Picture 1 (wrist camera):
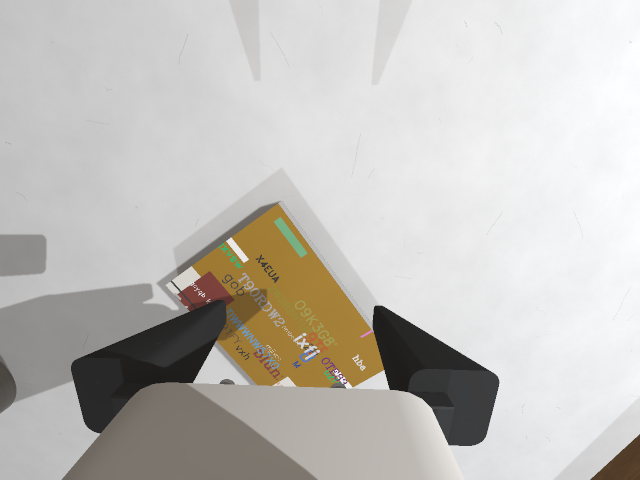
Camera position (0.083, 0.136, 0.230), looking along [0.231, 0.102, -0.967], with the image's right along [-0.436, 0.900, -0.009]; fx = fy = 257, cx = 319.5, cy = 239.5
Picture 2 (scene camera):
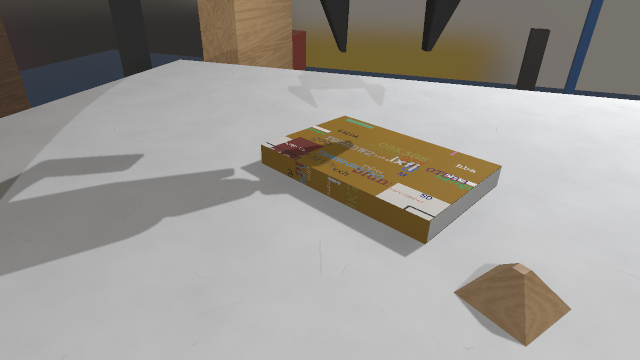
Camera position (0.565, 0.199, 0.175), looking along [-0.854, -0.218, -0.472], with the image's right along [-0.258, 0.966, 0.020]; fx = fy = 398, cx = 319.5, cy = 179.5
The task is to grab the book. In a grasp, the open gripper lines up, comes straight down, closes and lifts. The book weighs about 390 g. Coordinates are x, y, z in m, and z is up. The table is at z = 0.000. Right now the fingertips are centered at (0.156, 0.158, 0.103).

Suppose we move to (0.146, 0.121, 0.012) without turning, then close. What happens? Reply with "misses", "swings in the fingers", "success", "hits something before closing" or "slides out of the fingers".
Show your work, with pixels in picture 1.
Open fingertips: (227, 230) and (320, 233)
Their height above the table: 0.012 m
Way in: clear.
The fingers overlap it by 0.009 m from their tips.
They meet a corner or a slope.
That's too steep for friction to hold.
Answer: slides out of the fingers

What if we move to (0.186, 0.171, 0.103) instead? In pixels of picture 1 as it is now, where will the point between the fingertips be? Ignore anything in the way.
(298, 363)

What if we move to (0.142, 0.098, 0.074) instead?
(225, 232)

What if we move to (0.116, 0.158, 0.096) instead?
(331, 246)

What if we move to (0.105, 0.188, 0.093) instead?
(389, 252)
